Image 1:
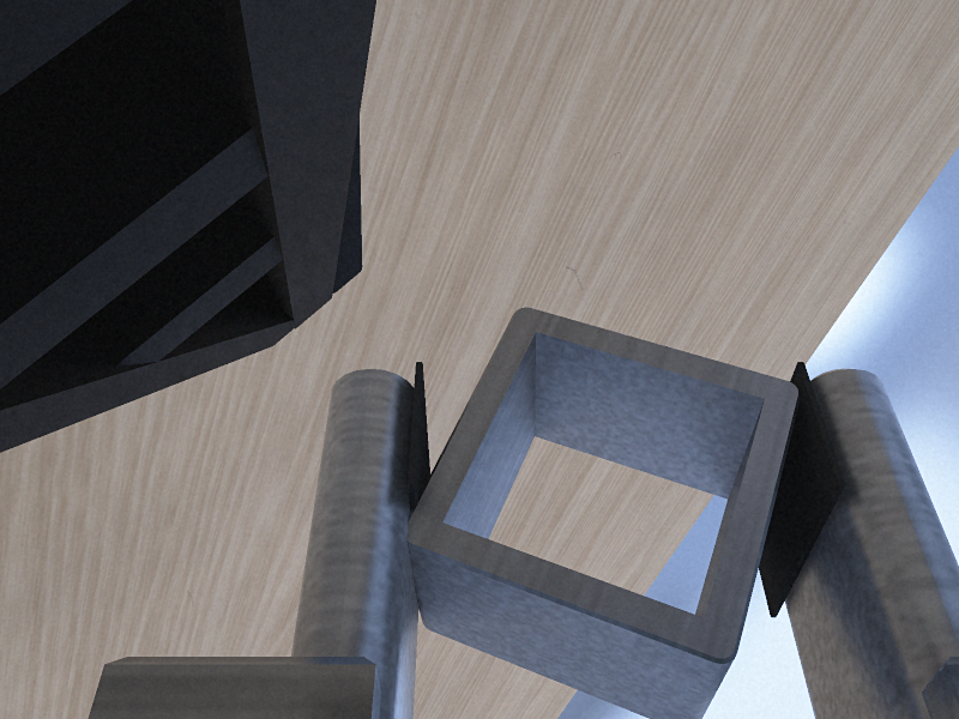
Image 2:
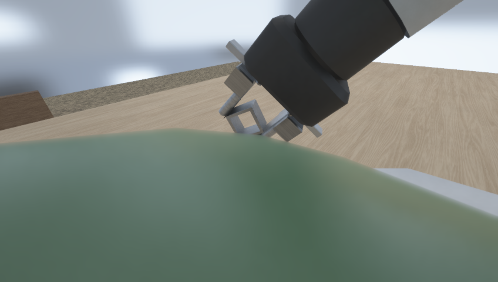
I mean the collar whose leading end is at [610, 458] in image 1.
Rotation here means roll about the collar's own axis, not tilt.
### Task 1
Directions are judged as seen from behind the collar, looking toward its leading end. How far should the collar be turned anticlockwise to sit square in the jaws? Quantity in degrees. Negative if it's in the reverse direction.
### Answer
-22.8

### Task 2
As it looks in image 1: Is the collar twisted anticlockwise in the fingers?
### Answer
No
